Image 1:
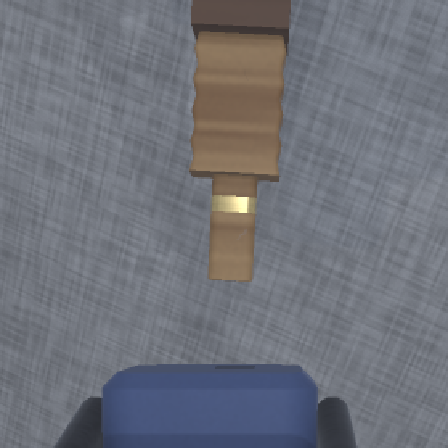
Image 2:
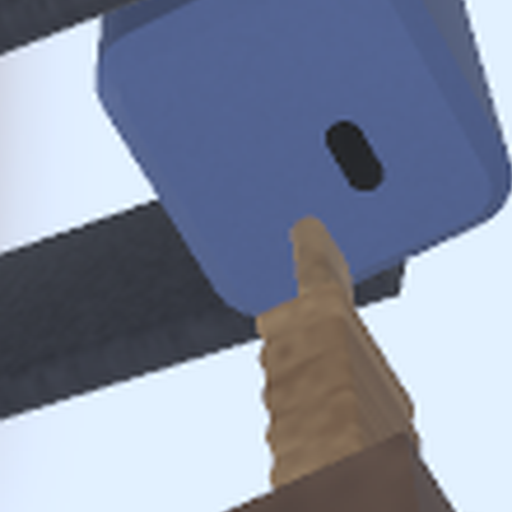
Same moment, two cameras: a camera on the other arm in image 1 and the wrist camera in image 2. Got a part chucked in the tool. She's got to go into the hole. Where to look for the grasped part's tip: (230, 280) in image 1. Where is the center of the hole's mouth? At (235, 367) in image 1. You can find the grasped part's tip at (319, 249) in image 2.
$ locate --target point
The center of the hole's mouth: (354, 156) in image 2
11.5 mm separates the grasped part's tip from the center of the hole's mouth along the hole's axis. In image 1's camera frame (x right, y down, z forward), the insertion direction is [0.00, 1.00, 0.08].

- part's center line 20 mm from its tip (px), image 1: (237, 125)
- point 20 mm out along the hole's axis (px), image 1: (234, 218)
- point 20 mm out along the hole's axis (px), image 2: (376, 299)
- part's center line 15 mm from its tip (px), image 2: (338, 379)
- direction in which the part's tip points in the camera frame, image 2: [0.00, -0.39, 0.92]
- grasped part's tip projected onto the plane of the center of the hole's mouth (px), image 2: (311, 170)
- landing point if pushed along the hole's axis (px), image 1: (230, 368)
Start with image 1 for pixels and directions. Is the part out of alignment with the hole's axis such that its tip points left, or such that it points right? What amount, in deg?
left, 3°
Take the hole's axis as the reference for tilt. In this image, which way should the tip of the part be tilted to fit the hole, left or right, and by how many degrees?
Right, 3 degrees
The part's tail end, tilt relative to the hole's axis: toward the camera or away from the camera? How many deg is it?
0°
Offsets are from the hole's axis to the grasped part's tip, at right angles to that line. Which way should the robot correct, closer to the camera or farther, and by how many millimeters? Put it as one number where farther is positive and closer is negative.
+3.3 mm
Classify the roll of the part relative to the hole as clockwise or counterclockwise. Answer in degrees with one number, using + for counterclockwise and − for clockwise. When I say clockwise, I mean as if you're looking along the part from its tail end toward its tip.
0
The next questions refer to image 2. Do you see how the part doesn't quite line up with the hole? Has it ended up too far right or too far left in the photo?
It's ended up too far left.
